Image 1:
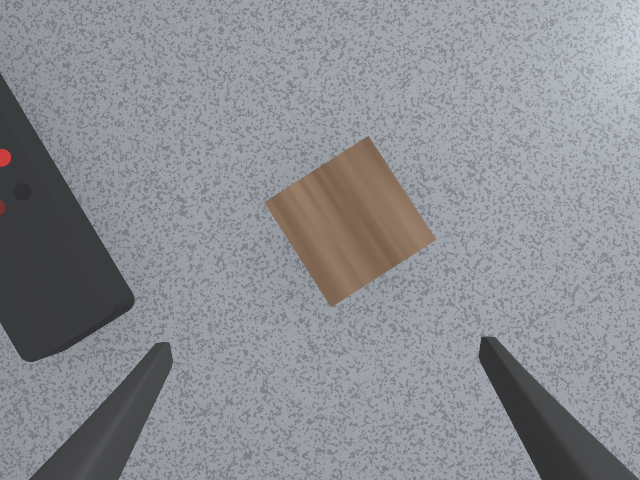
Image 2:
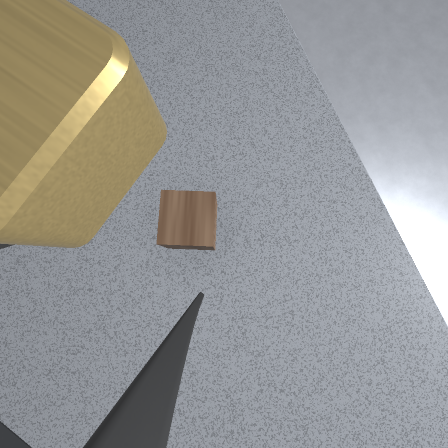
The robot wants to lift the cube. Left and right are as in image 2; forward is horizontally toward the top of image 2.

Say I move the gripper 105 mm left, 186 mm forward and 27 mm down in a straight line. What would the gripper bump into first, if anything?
The cube
